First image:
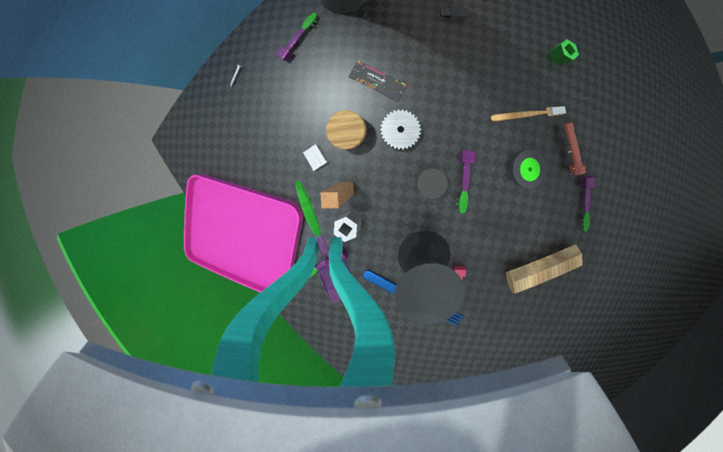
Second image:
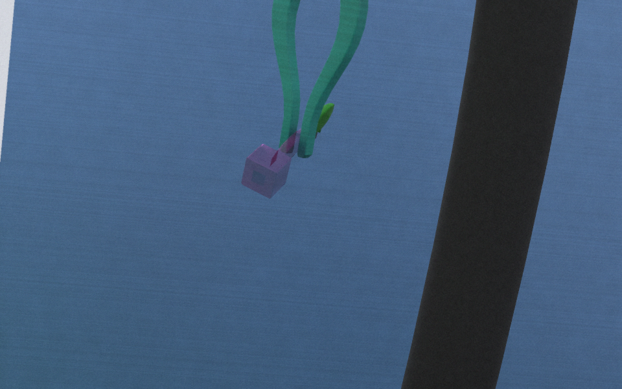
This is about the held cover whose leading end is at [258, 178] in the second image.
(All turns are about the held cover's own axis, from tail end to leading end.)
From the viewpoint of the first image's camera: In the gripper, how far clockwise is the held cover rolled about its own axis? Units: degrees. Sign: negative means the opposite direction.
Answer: -19
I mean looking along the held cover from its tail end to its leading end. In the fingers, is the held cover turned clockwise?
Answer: no
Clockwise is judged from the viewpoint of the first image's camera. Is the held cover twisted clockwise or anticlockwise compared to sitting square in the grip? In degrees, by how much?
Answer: 19° anticlockwise
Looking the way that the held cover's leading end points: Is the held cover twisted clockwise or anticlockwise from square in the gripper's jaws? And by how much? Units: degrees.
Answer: 19° anticlockwise
